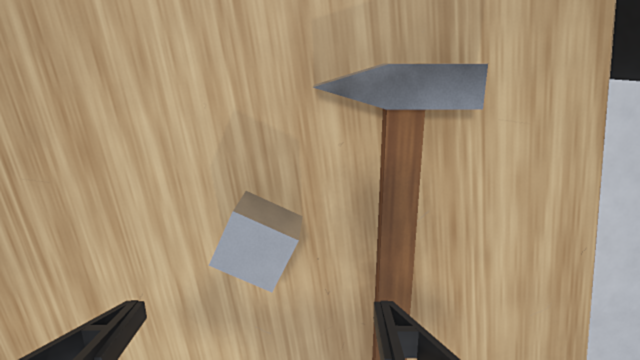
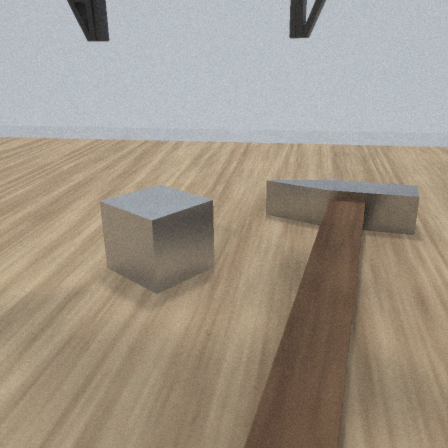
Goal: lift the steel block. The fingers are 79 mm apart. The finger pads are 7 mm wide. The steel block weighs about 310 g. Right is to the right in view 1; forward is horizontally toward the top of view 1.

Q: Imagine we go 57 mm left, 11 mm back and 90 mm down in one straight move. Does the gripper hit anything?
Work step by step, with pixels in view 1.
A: Path of the gripper's tip: [259, 309] to [187, 229]
Height above the table: 98 mm to 8 mm
After 79 mm, a finger hits the steel block at [280, 238].
Answer: Yes
